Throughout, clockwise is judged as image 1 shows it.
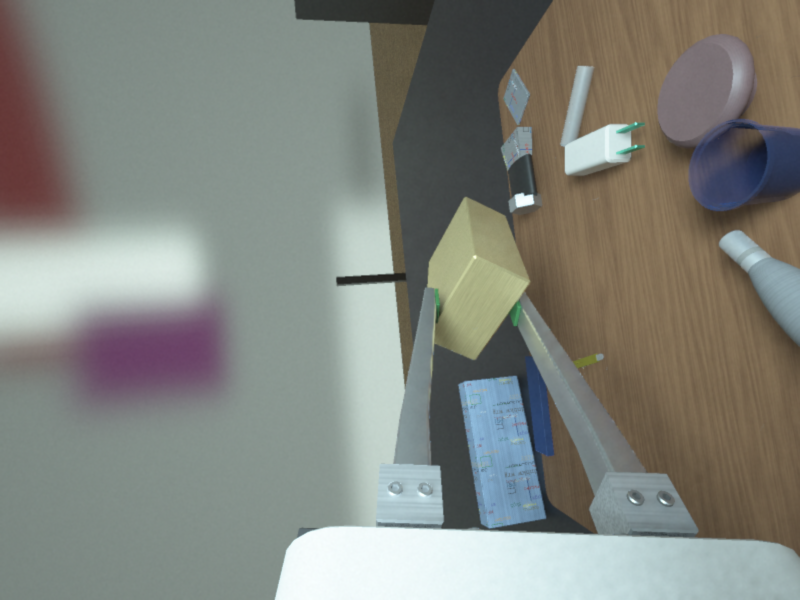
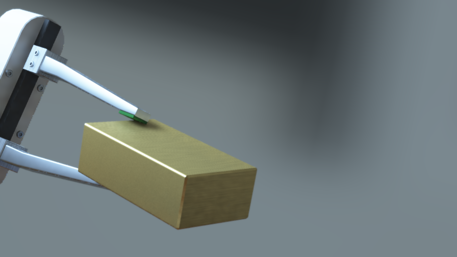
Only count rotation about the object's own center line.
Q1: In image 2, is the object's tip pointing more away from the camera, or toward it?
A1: Toward

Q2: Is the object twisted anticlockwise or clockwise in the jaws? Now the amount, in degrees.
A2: Clockwise, 23 degrees
